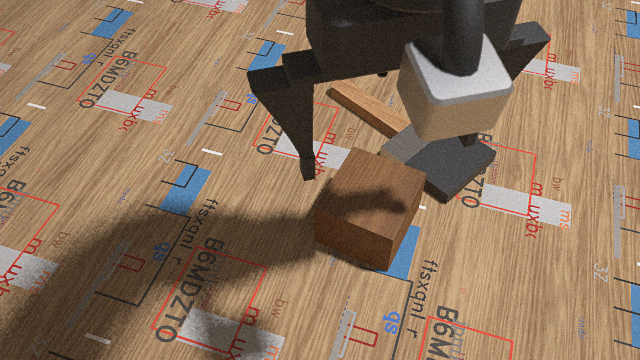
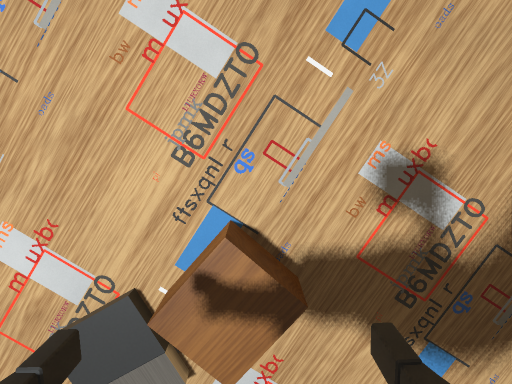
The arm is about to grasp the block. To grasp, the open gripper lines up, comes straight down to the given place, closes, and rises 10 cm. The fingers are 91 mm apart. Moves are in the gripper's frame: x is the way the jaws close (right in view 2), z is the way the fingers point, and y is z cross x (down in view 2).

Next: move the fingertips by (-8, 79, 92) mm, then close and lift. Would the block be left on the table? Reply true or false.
true

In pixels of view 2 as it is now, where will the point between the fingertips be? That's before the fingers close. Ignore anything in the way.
(229, 372)

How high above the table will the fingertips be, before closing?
23 mm
